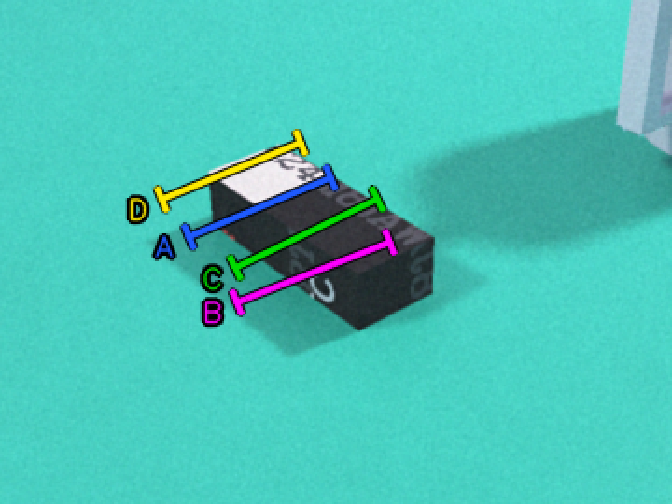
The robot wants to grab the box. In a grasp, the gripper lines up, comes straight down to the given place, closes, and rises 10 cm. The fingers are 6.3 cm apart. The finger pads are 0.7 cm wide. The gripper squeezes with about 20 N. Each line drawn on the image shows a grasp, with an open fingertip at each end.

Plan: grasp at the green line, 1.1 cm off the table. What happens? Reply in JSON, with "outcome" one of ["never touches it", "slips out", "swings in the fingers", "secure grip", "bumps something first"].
{"outcome": "secure grip"}
